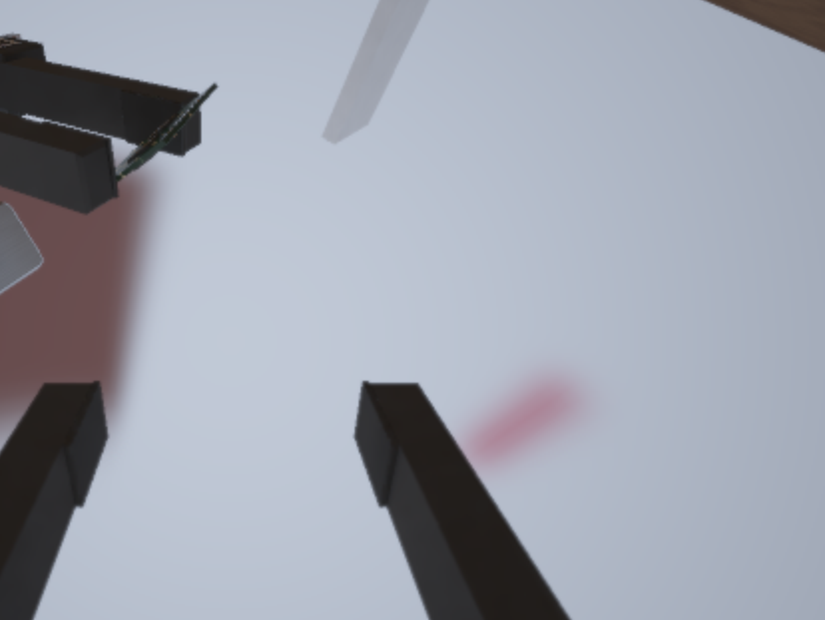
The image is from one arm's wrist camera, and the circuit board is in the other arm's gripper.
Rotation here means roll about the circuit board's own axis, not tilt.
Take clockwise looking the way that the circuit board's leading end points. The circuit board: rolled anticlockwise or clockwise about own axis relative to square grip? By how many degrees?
clockwise, 11°

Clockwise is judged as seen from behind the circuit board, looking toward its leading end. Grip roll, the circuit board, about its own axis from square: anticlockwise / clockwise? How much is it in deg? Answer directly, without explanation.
clockwise, 11°

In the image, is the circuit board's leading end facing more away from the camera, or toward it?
toward

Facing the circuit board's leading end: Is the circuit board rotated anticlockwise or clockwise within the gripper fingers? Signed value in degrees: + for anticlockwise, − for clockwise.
11
